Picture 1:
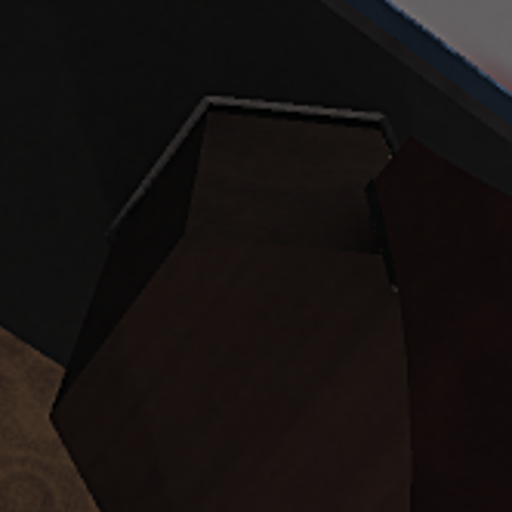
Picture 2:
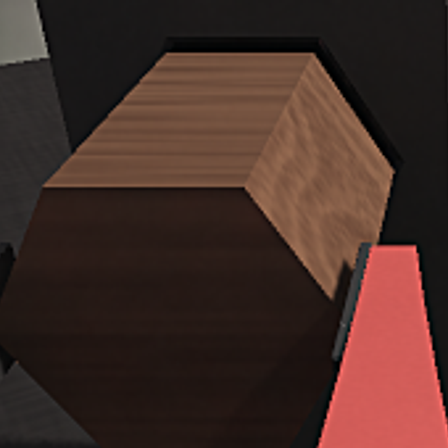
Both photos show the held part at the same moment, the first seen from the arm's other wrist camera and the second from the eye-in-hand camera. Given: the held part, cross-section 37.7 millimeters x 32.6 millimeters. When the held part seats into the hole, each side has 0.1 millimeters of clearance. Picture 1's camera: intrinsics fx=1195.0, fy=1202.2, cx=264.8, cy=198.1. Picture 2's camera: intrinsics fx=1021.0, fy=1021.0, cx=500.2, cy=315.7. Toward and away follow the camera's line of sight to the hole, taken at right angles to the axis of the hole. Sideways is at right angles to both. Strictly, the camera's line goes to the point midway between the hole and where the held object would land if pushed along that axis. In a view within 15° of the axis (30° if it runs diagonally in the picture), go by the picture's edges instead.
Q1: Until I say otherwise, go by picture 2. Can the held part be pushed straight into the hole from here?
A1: Yes. It's lined up and straight, so push it straight in.
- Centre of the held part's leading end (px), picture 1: (278, 262)
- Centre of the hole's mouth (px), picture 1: (278, 253)
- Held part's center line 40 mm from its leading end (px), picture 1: (283, 433)
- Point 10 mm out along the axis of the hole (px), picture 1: (279, 284)
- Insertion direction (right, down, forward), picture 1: [0.00, -0.29, 0.96]
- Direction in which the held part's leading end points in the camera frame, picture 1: [0.00, -0.29, 0.96]
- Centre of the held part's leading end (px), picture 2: (255, 171)
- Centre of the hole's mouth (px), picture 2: (259, 162)
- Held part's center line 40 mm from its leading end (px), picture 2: (175, 327)
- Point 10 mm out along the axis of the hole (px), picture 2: (244, 192)
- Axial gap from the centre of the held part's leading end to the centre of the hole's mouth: 3.0 mm
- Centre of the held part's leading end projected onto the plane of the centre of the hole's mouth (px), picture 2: (260, 162)
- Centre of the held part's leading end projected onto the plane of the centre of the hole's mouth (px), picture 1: (277, 253)
